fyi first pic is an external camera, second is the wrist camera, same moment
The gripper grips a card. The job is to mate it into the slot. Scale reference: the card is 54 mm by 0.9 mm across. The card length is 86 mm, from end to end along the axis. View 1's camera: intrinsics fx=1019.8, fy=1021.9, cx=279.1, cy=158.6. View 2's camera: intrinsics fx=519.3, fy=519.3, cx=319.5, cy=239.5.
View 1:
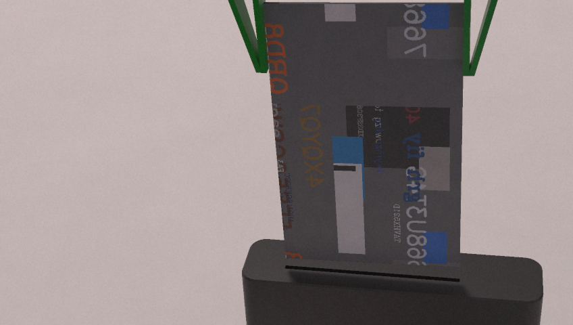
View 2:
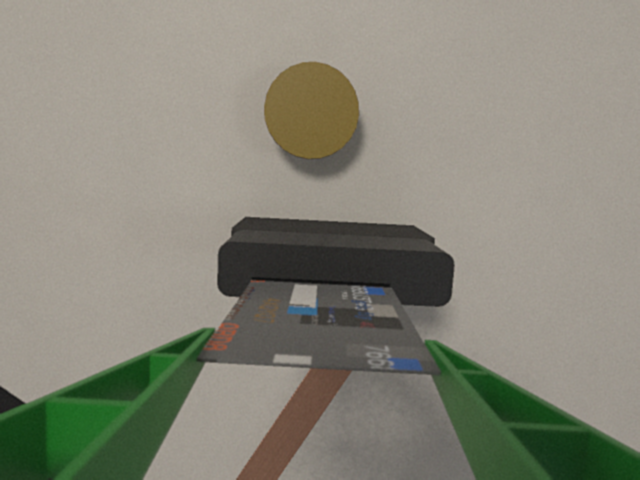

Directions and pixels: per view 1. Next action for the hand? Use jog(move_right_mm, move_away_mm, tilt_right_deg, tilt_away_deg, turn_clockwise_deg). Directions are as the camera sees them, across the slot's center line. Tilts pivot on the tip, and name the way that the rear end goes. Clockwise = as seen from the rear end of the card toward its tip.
jog(-0.1, 0.2, 1, -1, 0)
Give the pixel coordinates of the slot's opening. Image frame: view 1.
[371, 273]
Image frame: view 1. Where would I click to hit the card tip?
[371, 262]
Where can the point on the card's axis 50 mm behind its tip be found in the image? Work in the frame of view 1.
[366, 120]
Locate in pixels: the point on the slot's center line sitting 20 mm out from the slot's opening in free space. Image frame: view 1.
[370, 221]
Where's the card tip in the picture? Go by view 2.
[321, 285]
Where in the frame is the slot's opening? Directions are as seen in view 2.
[321, 282]
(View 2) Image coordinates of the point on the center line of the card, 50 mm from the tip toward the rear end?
[320, 321]
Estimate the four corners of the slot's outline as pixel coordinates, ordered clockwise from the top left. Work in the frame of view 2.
[253, 276], [388, 283], [388, 287], [253, 280]
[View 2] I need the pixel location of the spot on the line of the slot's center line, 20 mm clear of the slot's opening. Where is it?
[322, 294]
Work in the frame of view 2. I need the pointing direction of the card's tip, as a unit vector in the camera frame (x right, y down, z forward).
[0.01, -0.12, 0.99]
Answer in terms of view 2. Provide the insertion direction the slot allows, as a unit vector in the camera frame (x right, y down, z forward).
[-0.02, -0.15, 0.99]
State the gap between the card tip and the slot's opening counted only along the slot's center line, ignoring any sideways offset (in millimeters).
4.7 mm
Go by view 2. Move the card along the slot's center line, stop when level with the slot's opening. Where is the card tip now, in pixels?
[321, 282]
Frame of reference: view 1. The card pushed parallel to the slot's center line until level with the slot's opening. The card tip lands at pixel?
[371, 273]
